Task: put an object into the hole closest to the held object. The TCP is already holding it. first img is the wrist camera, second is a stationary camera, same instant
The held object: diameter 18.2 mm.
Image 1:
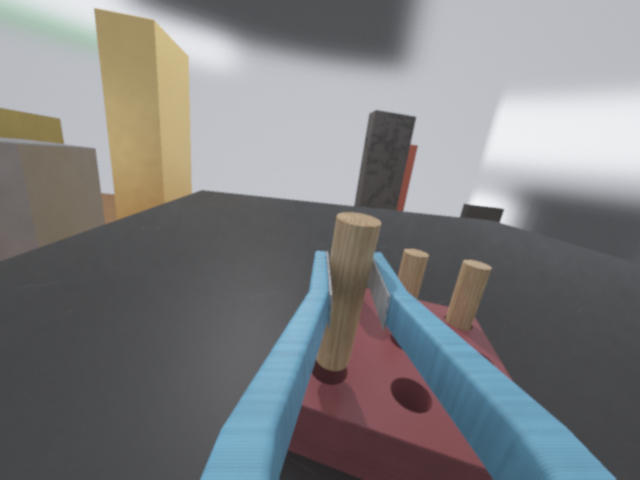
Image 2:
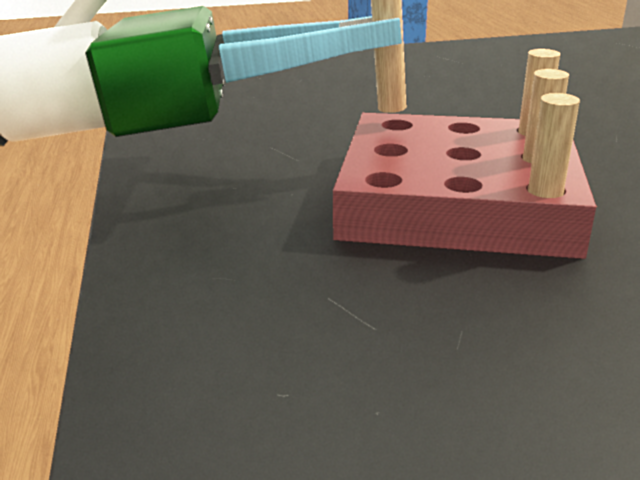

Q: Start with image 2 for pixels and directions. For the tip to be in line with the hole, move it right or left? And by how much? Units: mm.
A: 4 mm right
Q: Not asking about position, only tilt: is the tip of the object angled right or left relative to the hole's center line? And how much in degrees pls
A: 5° right
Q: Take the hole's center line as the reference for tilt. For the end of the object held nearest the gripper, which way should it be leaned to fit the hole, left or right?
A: right
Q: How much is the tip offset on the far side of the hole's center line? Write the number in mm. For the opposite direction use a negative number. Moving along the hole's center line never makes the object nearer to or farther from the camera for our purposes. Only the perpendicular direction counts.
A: -1
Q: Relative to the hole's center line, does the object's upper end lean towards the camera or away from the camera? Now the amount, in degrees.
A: 1° towards
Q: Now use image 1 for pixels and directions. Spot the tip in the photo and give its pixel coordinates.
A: (332, 355)
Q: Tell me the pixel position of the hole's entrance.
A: (329, 368)
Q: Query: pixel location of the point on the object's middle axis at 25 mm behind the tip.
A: (340, 317)
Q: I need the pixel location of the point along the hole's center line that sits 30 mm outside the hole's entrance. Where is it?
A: (336, 321)
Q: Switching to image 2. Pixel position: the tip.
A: (392, 107)
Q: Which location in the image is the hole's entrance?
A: (397, 124)
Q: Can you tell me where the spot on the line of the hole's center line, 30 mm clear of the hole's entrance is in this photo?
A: (398, 80)
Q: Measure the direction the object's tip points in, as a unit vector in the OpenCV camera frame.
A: [0.11, 0.86, 0.50]
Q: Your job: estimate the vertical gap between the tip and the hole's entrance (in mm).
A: 12
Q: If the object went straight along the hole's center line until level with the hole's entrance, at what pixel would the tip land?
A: (391, 125)
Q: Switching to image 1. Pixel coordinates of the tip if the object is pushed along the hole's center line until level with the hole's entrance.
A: (329, 374)
